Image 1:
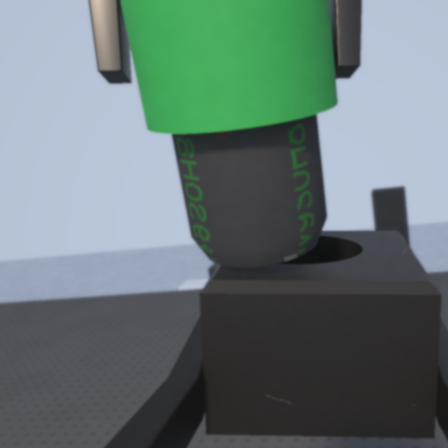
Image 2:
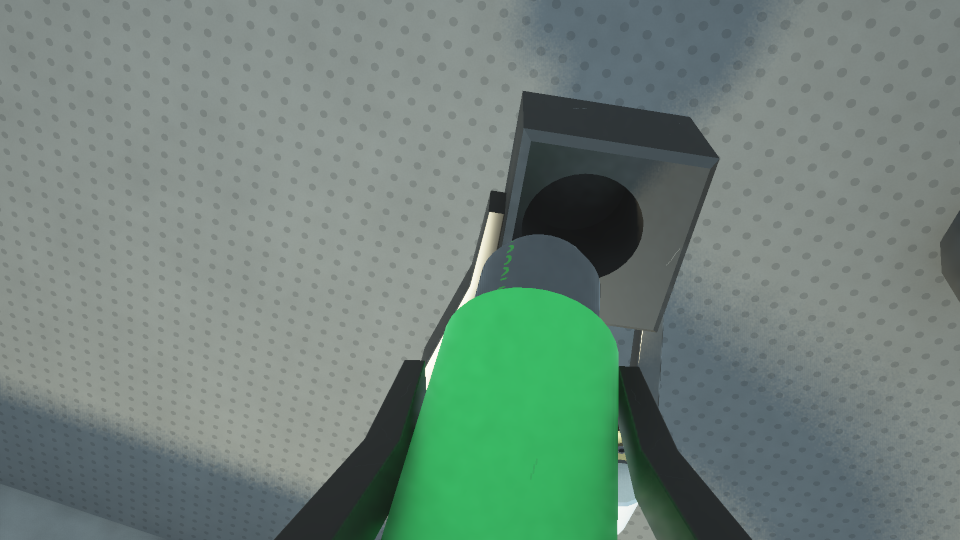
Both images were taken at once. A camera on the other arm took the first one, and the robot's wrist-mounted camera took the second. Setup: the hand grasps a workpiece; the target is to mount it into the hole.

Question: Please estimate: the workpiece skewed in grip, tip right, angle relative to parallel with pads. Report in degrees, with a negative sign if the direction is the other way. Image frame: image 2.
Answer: 6

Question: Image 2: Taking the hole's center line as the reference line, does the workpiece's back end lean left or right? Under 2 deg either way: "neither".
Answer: Left

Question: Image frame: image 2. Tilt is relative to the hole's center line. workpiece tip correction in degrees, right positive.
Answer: -8

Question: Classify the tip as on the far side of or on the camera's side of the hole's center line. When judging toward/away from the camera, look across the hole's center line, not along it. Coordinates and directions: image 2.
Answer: Far side

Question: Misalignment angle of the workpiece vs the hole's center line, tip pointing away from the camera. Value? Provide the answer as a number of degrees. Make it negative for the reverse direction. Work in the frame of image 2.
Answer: -6

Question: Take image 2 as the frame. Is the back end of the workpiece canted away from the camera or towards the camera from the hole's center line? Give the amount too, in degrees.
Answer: 6 deg away

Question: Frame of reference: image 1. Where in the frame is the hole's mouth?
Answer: [300, 248]

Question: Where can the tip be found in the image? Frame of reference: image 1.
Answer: [262, 244]

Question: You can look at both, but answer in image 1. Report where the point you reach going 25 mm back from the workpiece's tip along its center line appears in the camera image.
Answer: [245, 133]

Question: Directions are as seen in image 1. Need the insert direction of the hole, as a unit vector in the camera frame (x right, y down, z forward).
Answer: [0.01, 0.98, 0.22]

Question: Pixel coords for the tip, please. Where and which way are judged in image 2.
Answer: [541, 274]

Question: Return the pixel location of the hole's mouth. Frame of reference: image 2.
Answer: [582, 229]

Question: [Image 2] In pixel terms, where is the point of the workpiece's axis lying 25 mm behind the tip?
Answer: [530, 342]

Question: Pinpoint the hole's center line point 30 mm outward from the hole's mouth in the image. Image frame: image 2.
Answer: [594, 295]

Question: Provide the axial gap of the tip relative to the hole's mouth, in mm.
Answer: 3.8

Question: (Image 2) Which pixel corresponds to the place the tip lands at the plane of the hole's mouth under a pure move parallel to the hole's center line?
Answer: [540, 266]

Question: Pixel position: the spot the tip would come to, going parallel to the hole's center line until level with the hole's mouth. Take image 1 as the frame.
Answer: [262, 261]

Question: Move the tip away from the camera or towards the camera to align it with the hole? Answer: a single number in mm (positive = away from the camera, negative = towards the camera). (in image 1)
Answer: 11.8

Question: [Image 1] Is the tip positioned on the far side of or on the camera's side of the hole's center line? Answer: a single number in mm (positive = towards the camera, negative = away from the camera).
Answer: 11.8
